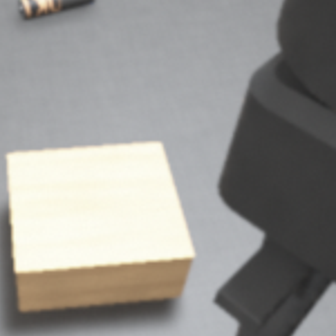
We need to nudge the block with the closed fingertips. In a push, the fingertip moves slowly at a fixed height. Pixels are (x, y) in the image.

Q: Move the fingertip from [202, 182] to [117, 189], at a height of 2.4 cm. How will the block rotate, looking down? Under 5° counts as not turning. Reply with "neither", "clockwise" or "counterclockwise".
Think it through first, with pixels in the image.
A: In the image, it goes mostly left.
The center of mass is at [92, 223]. Projected to the push's height, it's at [93, 213].
The push's line passes above the center of mass.
Pushing left, above the center of mass, turns it counterclockwise.
Answer: counterclockwise
